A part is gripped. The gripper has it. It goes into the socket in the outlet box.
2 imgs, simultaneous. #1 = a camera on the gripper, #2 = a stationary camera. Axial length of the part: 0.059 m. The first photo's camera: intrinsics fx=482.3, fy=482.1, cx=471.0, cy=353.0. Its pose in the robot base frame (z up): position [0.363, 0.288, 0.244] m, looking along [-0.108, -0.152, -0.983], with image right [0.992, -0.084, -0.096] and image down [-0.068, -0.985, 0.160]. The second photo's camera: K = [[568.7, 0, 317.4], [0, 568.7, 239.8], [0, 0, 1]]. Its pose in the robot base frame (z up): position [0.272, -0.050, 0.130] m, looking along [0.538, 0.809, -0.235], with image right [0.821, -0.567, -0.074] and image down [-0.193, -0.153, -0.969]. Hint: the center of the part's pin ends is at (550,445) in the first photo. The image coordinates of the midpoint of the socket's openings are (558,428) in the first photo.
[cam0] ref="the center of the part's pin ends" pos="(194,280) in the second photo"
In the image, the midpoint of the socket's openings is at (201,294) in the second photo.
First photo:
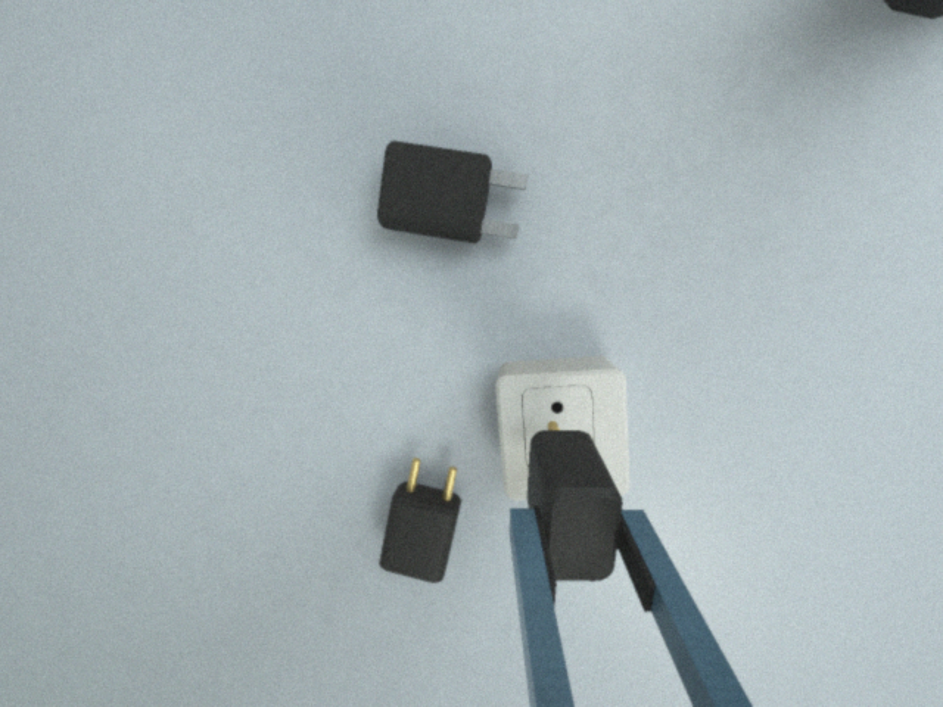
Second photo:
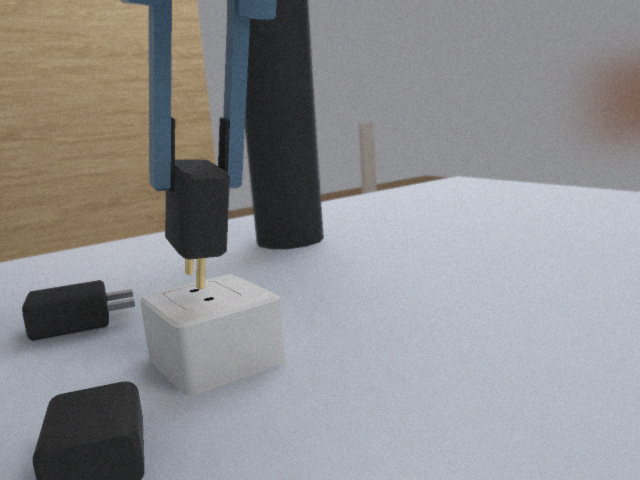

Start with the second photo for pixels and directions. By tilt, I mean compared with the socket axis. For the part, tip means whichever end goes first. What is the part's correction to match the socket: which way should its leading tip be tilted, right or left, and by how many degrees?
Right, 8 degrees
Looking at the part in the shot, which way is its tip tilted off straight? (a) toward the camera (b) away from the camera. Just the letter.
b
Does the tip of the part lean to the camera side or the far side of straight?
It leans to the far side, by 7°.
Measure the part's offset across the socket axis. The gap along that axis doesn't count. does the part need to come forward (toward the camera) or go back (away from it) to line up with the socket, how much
back, 5 mm
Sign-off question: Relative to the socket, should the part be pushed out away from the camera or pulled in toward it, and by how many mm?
Out away from the camera, 5 mm
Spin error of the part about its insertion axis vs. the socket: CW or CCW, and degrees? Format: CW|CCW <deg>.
CW 6
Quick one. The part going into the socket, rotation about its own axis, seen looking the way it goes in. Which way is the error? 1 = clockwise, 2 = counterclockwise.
1
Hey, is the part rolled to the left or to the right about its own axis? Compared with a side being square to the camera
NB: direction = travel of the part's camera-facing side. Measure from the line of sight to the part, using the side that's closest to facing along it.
Right
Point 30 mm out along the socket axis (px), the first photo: (565,453)
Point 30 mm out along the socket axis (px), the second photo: (194,238)
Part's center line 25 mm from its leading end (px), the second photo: (195,233)
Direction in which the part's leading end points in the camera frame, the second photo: [-0.09, 0.94, 0.32]
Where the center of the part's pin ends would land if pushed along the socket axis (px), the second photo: (197,298)
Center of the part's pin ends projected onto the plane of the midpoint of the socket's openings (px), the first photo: (549,437)
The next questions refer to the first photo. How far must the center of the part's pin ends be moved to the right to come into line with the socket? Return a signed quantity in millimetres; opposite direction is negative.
+5
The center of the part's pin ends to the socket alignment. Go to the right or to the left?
Right
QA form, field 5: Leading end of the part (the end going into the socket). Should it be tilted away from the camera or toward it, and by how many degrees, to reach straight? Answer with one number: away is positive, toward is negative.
10°
